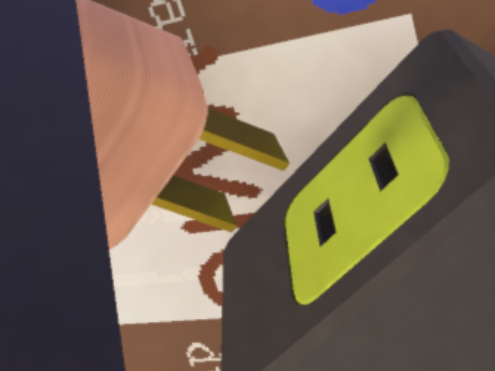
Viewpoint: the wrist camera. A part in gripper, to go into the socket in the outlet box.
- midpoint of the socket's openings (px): [352, 194]
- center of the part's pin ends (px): [254, 184]
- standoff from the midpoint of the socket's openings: 14.2 mm
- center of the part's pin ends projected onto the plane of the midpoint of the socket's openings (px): [342, 238]

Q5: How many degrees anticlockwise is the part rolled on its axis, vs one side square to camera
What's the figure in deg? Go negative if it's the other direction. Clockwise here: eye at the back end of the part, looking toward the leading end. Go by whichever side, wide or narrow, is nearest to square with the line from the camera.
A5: -33

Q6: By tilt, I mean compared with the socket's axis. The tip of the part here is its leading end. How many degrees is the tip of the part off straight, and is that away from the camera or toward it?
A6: 15°, away from the camera

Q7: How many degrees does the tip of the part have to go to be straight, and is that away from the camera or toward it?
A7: 15°, toward the camera

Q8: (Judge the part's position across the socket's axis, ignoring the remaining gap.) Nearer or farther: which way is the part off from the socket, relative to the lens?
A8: Nearer

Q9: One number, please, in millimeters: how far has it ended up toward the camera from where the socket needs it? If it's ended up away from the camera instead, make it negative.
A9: +3.8 mm

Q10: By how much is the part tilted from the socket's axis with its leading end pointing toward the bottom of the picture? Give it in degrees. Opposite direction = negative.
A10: -10

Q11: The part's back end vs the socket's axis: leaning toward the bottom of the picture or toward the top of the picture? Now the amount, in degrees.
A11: 10° down

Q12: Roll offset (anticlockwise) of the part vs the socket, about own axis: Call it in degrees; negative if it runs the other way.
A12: 1
